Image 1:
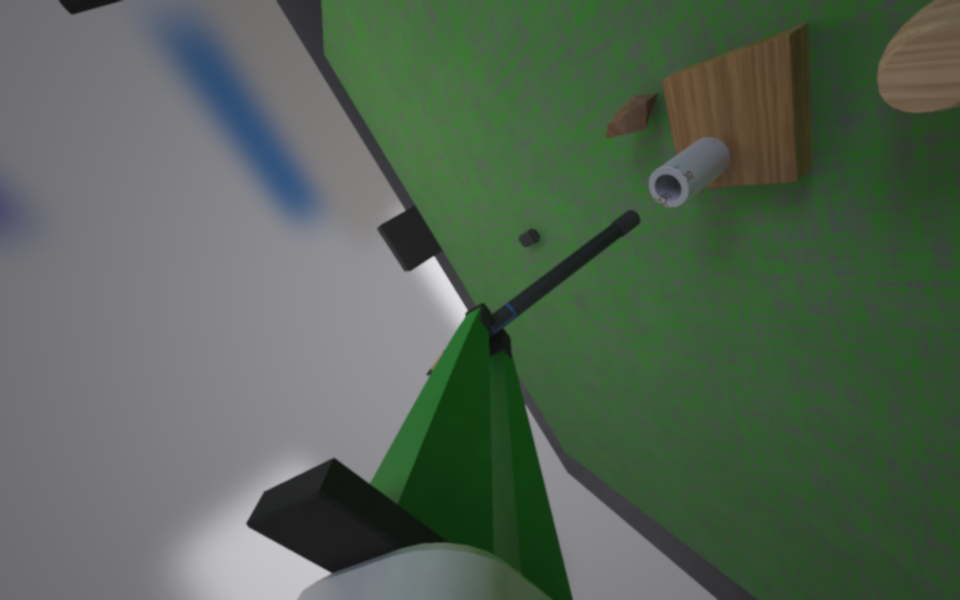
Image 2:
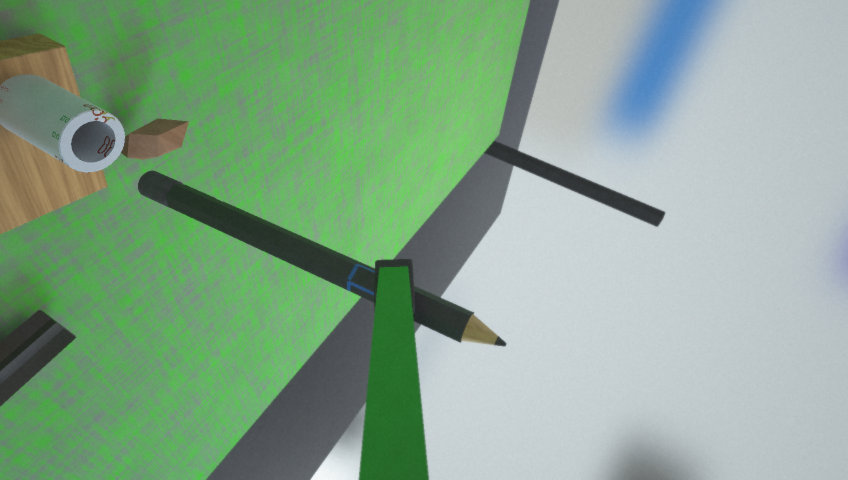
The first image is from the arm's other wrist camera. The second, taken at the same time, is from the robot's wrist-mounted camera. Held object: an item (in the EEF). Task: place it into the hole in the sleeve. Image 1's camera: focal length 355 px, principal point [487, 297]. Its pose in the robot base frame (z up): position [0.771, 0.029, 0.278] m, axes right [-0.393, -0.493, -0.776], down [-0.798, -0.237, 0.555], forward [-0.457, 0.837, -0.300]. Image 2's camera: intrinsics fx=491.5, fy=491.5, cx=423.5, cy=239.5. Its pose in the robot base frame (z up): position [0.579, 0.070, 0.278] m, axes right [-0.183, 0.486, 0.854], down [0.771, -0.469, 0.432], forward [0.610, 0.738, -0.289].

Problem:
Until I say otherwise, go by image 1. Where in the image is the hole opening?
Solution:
[667, 188]
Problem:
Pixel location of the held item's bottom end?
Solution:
[634, 216]
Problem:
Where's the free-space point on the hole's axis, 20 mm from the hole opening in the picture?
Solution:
[645, 204]
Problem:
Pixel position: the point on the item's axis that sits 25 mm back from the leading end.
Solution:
[601, 241]
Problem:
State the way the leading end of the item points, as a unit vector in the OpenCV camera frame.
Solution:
[0.78, -0.58, 0.23]
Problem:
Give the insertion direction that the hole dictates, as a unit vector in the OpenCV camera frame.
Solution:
[0.78, -0.55, 0.30]
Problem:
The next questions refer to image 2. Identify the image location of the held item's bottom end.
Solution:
[148, 182]
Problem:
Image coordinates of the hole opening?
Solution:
[94, 142]
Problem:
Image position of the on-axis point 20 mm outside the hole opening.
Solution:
[129, 162]
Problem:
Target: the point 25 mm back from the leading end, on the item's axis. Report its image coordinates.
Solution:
[201, 207]
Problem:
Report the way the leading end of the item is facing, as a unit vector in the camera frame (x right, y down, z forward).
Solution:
[-0.89, -0.37, 0.27]
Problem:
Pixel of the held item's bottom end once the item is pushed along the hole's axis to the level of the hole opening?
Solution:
[84, 146]
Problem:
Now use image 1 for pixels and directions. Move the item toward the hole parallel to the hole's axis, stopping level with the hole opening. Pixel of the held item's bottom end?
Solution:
[673, 187]
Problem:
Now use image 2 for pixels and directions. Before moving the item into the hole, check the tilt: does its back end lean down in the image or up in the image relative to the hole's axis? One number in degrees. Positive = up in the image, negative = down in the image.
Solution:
4.4
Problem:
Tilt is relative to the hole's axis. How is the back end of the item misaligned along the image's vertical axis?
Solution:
Tilted up
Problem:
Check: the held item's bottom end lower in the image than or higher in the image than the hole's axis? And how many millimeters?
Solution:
3.1 mm lower
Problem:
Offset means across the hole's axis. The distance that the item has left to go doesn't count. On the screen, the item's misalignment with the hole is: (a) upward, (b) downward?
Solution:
(b) downward
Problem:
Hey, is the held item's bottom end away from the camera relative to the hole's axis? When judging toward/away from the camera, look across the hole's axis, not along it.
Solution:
no
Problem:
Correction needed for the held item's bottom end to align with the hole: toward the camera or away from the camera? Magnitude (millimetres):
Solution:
2.2 mm away
